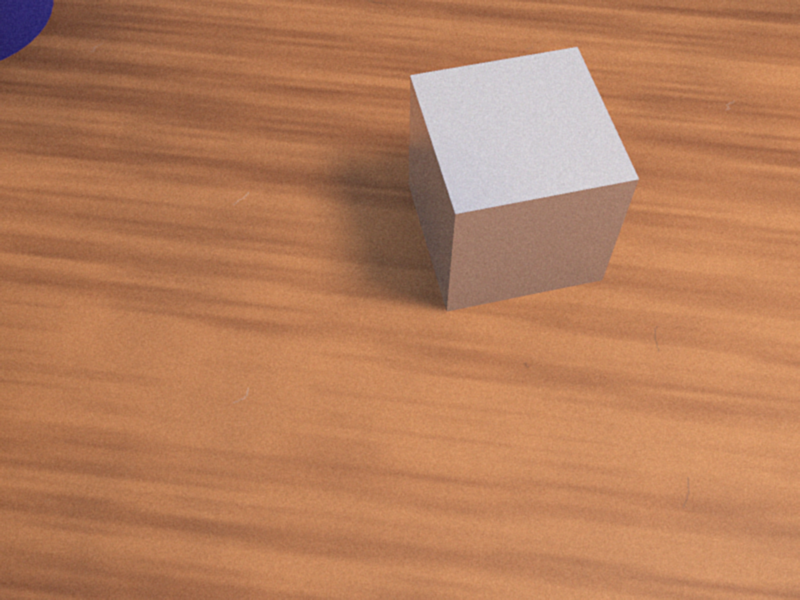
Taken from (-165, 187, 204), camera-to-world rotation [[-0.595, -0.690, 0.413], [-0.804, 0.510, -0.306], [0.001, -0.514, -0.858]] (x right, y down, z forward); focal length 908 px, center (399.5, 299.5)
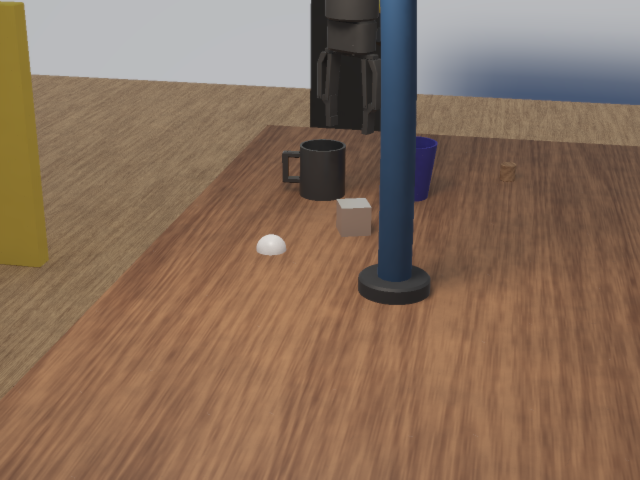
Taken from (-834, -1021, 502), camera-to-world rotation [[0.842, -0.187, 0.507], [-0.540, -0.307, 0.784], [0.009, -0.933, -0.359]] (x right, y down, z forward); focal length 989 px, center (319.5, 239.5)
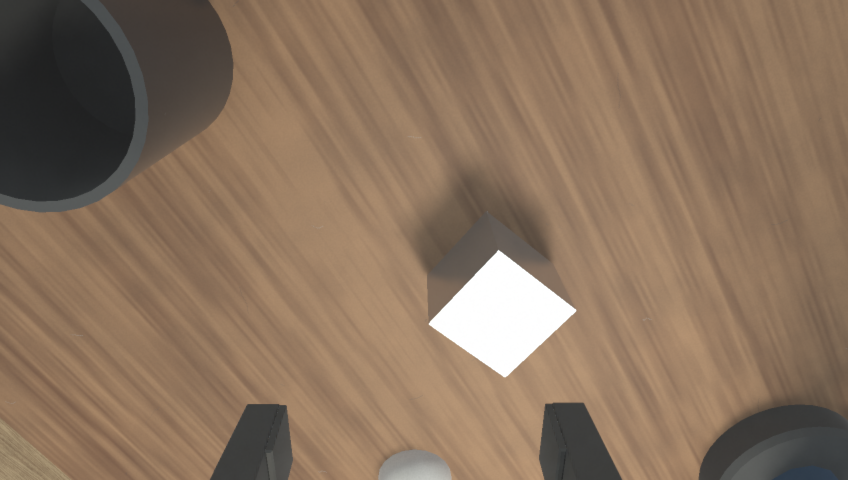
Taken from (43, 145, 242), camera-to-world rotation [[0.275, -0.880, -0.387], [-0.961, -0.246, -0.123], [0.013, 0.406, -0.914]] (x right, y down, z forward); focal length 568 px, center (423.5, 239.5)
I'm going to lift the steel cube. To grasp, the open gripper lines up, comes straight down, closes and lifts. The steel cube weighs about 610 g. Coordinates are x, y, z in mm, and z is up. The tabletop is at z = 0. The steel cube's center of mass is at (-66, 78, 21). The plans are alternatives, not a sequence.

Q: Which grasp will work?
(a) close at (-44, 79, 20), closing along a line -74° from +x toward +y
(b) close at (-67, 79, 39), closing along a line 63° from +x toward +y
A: (b)

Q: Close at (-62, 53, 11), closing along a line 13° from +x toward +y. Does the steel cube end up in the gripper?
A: No

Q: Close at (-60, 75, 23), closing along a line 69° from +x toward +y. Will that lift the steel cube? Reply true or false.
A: true

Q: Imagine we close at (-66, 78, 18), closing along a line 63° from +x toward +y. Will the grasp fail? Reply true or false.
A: false

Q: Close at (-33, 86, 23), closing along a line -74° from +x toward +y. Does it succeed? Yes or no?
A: No

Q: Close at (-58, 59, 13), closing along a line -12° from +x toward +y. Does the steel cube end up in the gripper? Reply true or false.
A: false

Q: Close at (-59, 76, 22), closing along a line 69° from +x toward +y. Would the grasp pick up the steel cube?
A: Yes.

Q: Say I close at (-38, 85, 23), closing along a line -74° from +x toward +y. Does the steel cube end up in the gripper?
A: No
